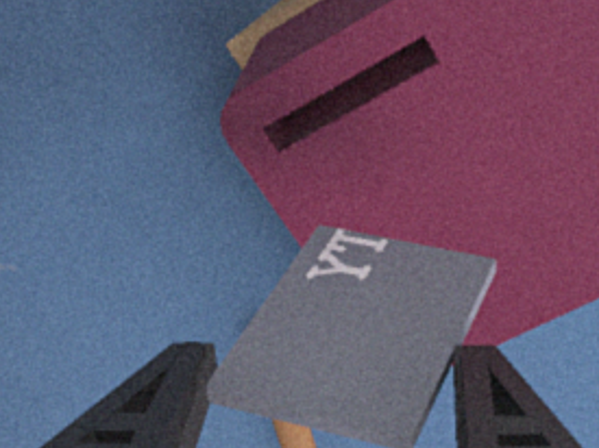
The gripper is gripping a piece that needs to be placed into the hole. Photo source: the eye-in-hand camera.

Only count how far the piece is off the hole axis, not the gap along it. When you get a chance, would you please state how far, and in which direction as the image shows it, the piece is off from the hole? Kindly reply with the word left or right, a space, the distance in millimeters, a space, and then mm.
right 9.7 mm

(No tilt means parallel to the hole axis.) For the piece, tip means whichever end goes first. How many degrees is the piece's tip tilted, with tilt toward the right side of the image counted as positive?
17°

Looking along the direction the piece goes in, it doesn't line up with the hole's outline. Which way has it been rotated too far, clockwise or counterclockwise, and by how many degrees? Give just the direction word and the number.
clockwise 30

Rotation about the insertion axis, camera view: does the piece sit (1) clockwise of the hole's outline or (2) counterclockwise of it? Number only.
1

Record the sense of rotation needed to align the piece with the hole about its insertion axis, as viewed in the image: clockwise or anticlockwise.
anticlockwise

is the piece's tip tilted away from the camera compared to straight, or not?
no

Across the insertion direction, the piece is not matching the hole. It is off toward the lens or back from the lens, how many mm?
Back from the lens, 12.7 mm.

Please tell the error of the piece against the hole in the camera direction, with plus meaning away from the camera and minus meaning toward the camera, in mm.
+12.7 mm
